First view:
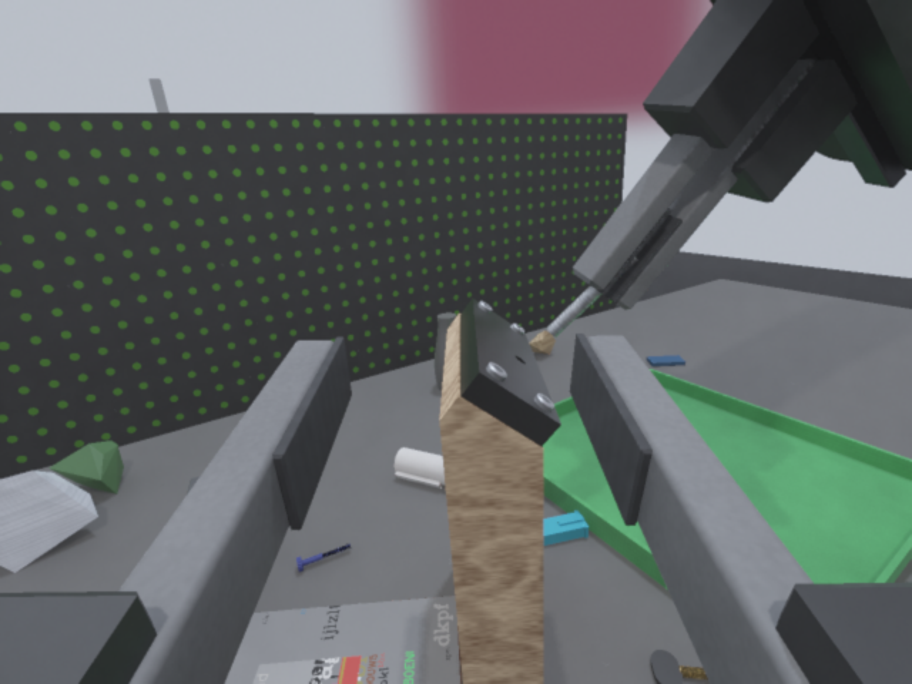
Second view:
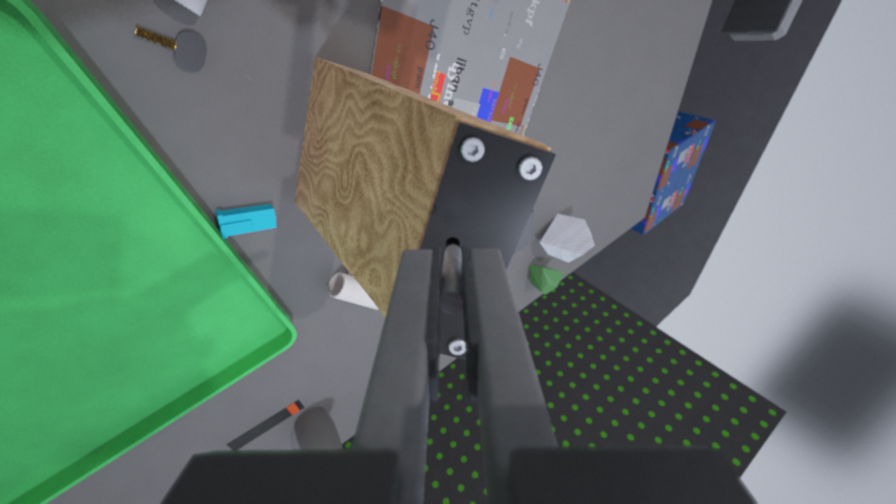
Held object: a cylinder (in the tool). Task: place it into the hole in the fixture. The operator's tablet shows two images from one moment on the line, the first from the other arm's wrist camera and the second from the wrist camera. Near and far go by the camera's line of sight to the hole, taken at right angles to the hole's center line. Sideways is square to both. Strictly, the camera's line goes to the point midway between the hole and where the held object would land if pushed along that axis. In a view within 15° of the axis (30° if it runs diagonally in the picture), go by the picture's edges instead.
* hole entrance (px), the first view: (520, 359)
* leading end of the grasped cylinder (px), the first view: (551, 332)
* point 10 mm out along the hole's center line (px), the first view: (538, 337)
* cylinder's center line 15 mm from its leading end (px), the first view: (586, 299)
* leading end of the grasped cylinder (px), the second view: (453, 252)
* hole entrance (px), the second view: (452, 243)
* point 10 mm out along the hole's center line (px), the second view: (453, 258)
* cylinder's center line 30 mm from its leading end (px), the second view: (451, 295)
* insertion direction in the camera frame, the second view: [0.00, -0.41, 0.91]
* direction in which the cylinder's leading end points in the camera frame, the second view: [0.03, -0.25, 0.97]
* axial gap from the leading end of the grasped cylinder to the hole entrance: 0.0143 m
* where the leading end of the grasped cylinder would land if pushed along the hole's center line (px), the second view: (452, 232)
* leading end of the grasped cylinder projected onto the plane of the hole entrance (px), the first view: (524, 365)
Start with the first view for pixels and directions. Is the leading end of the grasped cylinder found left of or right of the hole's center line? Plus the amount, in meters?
right, 0.0022 m
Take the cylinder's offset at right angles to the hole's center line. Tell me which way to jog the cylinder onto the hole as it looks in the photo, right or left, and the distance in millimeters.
Left, 2.2 millimeters
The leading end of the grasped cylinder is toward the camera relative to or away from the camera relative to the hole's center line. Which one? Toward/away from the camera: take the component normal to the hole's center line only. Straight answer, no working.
toward
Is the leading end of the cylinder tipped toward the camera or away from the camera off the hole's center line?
away
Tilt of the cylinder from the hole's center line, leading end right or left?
left
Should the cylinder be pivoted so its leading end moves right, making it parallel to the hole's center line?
yes
